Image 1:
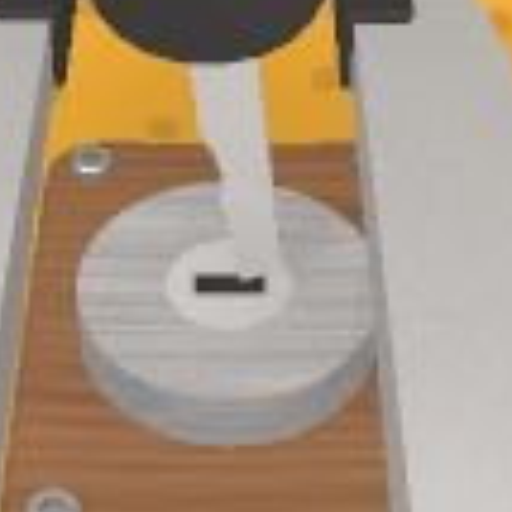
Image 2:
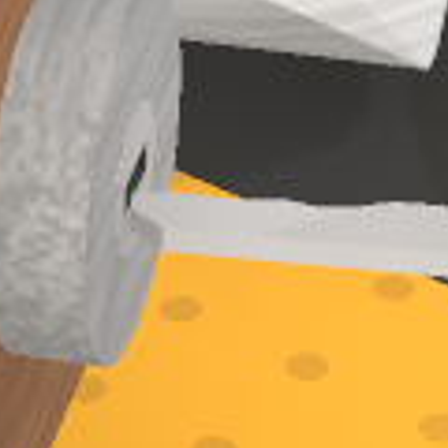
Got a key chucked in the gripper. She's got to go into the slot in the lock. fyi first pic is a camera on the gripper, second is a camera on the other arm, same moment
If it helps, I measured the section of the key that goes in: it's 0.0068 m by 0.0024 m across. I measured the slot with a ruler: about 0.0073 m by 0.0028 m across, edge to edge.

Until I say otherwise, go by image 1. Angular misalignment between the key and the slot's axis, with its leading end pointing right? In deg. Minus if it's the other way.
6
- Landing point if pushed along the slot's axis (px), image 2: (128, 210)
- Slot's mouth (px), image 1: (229, 283)
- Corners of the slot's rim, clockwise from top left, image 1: (193, 274), (264, 274), (265, 293), (193, 293)
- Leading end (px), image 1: (249, 270)

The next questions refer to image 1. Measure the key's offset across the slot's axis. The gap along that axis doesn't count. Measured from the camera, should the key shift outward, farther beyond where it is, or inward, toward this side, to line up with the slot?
Inward
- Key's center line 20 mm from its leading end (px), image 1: (230, 133)
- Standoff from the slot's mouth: 0.3 mm
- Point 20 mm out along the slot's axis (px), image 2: (375, 212)
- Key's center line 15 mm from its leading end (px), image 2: (314, 227)
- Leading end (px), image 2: (131, 211)
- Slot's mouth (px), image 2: (135, 179)
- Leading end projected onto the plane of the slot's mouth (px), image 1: (249, 272)

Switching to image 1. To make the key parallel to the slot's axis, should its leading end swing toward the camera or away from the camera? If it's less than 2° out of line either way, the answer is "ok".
ok

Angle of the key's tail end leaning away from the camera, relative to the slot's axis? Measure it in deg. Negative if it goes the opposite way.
1

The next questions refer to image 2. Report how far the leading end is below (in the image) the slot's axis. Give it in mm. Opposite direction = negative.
2.6

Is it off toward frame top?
No
